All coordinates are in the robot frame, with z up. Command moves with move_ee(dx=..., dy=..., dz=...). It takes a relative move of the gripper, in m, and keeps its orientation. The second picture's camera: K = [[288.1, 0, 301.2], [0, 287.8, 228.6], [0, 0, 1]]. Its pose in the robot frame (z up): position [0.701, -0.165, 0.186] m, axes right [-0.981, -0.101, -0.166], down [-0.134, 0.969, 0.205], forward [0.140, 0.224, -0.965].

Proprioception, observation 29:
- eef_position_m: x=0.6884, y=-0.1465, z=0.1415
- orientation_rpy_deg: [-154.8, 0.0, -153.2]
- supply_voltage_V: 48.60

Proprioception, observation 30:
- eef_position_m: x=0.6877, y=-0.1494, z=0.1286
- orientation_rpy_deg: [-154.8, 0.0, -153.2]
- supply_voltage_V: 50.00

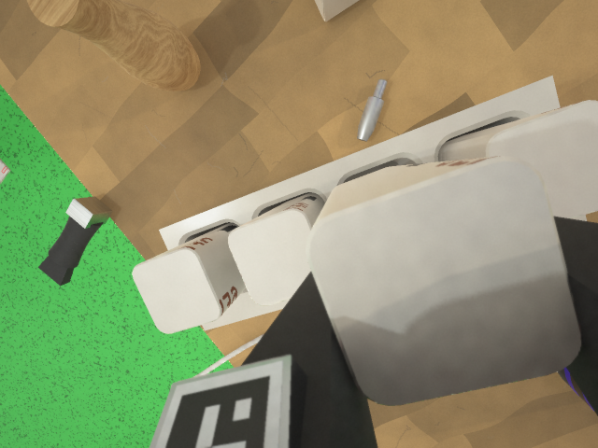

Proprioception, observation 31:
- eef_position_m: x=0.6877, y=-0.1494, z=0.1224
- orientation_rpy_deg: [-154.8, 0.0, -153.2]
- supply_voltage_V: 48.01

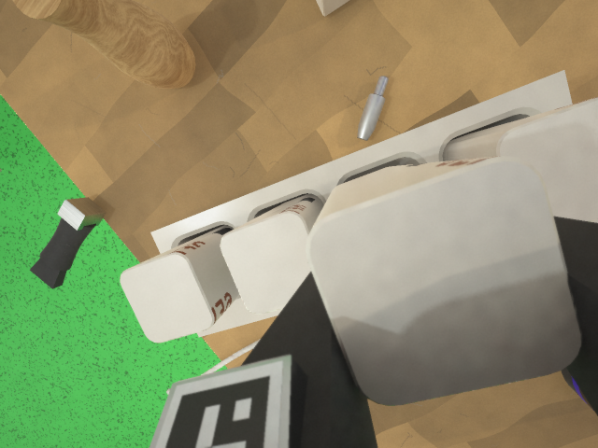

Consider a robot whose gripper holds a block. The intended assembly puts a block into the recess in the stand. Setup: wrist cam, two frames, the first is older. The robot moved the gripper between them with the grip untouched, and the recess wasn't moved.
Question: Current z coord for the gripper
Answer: 0.1224
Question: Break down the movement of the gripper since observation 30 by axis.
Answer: x=0.0000, y=0.0000, z=-0.0062
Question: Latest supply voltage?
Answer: 48.01 V
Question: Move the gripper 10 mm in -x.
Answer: move_ee(dx=-0.0100, dy=0.0000, dz=0.0000)
